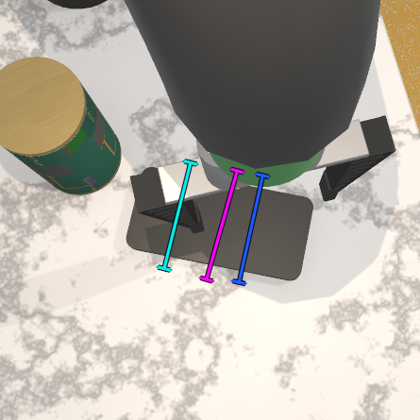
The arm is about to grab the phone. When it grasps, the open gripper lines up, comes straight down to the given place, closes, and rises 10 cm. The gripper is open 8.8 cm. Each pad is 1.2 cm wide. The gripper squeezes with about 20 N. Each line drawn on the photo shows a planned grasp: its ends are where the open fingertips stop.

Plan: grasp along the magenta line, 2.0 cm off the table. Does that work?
No.
